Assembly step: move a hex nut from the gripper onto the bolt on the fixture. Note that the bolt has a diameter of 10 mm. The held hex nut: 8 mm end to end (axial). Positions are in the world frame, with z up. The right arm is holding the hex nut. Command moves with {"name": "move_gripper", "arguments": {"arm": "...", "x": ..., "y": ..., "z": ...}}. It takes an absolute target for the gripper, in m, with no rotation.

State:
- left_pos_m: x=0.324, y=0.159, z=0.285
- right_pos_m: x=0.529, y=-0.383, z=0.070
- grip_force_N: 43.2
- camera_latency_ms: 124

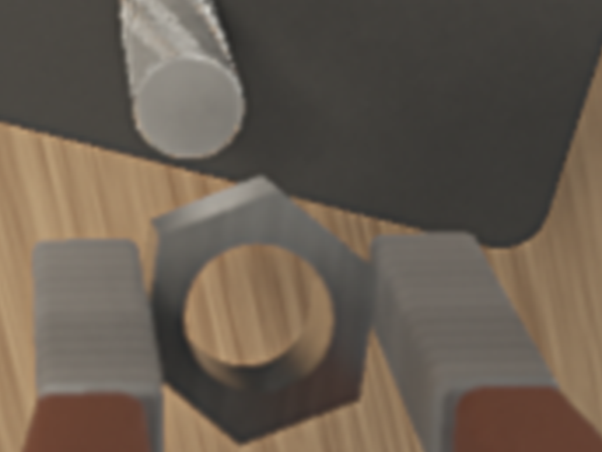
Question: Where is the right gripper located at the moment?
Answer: x=0.529, y=-0.383, z=0.070
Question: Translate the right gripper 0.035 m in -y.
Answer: {"name": "move_gripper", "arguments": {"arm": "right", "x": 0.529, "y": -0.418, "z": 0.070}}
